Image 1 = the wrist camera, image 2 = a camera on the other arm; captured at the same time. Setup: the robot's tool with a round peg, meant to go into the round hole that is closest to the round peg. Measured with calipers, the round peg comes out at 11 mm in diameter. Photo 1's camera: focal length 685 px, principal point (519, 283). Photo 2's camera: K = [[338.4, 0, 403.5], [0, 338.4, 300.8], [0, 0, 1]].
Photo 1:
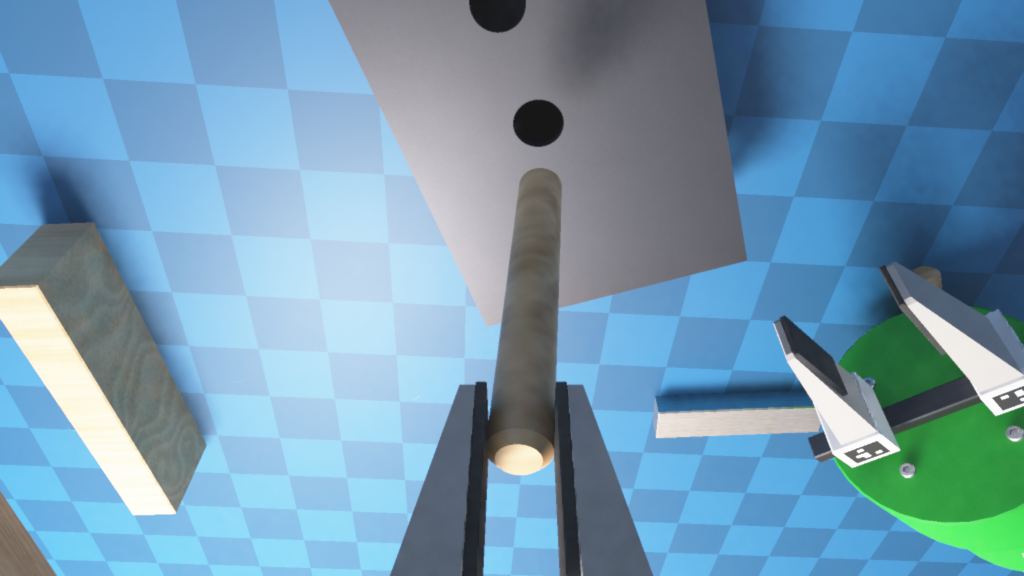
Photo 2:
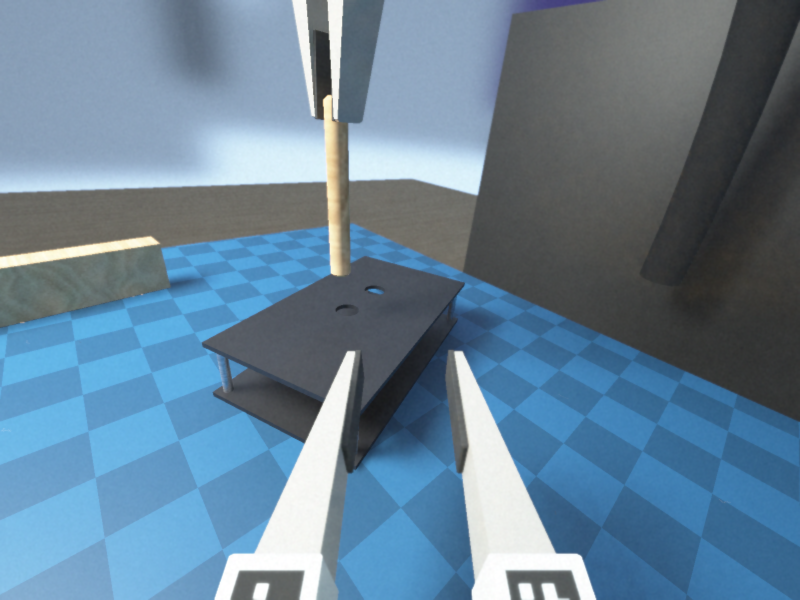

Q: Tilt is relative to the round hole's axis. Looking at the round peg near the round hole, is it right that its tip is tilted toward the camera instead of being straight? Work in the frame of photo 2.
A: Yes
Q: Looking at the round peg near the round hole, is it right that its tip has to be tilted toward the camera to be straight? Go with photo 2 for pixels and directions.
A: No
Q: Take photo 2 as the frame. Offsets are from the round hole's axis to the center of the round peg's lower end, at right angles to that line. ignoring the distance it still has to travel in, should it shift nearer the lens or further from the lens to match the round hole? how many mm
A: further from the lens, 3.2 mm
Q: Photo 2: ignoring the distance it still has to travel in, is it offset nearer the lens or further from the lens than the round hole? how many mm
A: nearer the lens, 3.2 mm
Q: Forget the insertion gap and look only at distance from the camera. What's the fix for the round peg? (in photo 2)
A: Move it away from the camera.
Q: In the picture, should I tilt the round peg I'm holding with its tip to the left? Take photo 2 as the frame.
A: Yes
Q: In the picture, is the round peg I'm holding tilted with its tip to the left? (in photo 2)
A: No
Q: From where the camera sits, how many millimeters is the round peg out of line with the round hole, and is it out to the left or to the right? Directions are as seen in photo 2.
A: 3.9 mm, to the left
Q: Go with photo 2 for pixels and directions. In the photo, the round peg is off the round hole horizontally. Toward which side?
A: The left side
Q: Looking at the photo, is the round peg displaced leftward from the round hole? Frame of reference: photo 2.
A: Yes
